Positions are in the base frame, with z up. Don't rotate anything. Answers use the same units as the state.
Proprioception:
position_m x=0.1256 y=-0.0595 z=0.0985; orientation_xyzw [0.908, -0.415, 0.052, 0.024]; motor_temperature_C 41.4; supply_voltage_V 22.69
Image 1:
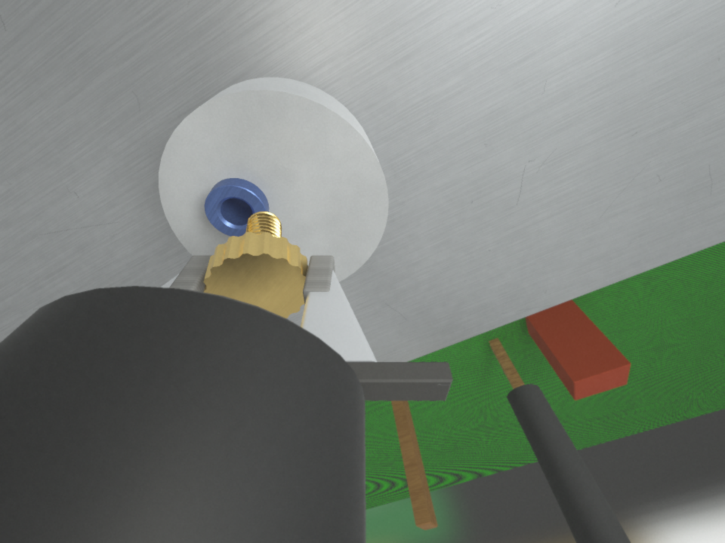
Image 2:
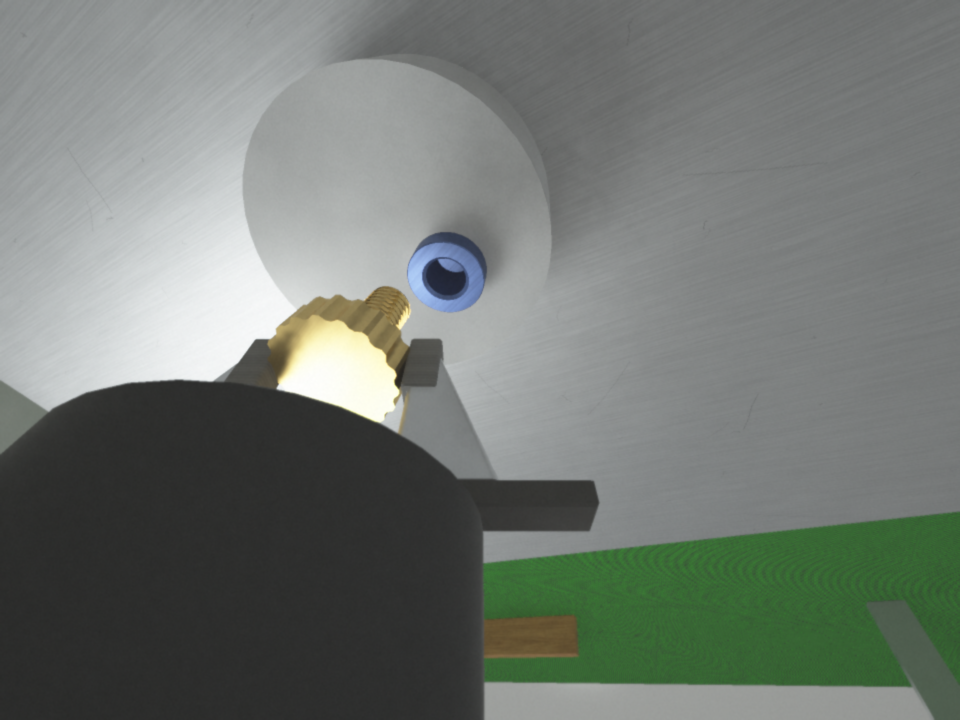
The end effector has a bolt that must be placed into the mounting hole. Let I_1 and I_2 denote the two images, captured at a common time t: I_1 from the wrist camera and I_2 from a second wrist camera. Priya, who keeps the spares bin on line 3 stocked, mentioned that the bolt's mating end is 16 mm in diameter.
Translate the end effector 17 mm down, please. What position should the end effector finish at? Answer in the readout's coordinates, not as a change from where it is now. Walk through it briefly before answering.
Now at x=0.1256 y=-0.0595 z=0.0985
Move by x=0.0000 y=0.0000 z=-0.0170
x: 0.1256 + 0.0000 = 0.1256
y: -0.0595 + 0.0000 = -0.0595
z: 0.0985 - 0.0170 = 0.0815
Answer: x=0.1256 y=-0.0595 z=0.0815
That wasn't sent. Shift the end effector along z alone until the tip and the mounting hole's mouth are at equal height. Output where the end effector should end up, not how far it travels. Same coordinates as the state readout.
x=0.1256 y=-0.0595 z=0.0810
